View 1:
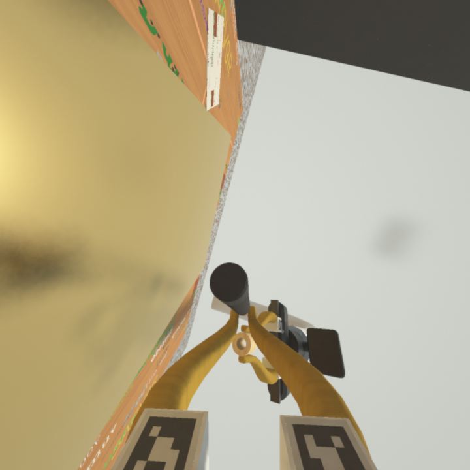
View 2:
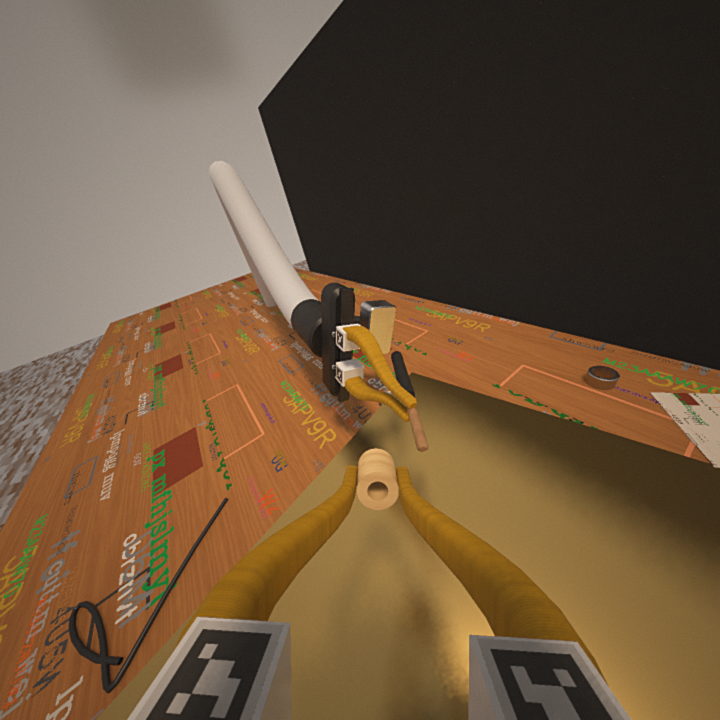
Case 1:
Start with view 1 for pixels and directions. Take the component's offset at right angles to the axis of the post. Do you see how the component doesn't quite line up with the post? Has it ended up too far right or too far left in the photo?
It's ended up too far left.

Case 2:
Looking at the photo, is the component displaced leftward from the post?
Yes

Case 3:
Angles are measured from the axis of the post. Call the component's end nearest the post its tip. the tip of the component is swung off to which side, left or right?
left

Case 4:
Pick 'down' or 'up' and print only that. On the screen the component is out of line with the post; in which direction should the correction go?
up

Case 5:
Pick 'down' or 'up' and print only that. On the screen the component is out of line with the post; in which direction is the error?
down

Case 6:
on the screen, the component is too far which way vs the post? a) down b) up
a
